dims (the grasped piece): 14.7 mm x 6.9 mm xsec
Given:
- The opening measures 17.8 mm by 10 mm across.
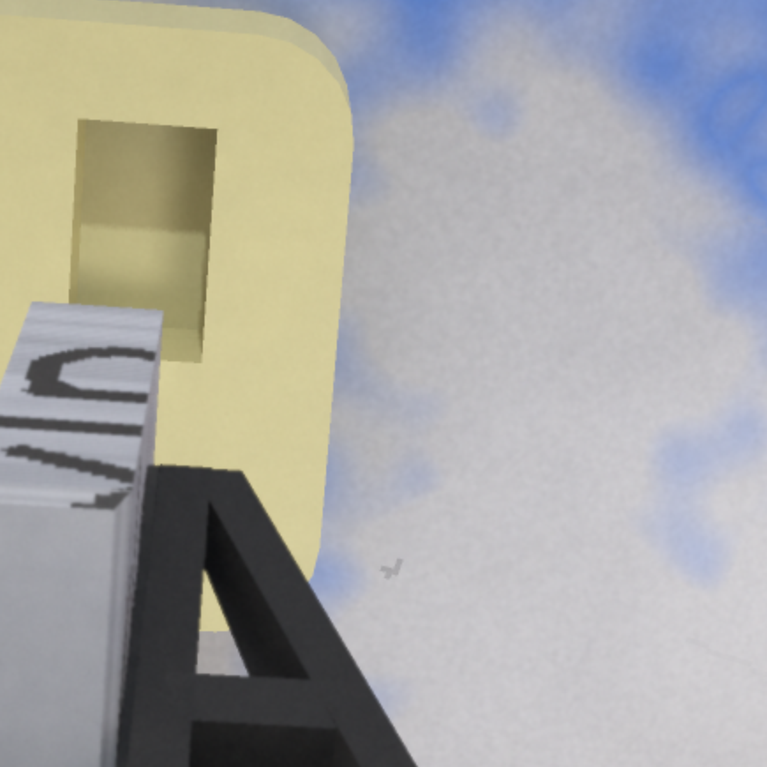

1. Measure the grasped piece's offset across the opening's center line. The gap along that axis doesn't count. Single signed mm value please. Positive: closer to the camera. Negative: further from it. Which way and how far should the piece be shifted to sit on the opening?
-1.2
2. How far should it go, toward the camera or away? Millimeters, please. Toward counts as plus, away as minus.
-1.2 mm
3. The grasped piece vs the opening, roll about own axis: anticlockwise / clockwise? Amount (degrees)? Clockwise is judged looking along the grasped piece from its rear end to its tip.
0 deg
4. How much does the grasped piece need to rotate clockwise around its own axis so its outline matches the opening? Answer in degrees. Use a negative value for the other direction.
0
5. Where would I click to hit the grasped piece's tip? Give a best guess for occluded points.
(91, 432)
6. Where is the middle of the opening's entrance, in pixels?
(140, 242)
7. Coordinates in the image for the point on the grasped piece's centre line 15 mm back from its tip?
(65, 541)
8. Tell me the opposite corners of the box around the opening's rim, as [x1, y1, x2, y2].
[65, 118, 217, 363]
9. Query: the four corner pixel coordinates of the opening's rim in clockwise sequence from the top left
(77, 118), (217, 129), (201, 363), (65, 354)
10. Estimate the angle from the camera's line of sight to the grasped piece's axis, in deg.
21
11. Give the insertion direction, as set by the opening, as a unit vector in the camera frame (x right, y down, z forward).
[-0.04, -0.27, 0.96]
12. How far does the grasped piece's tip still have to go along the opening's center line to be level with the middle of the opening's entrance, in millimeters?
43.9 mm
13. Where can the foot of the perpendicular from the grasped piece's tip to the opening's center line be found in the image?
(91, 452)
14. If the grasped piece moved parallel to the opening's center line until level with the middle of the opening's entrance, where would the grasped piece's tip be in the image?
(141, 227)
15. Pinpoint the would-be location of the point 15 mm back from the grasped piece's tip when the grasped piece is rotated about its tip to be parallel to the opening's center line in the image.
(65, 540)
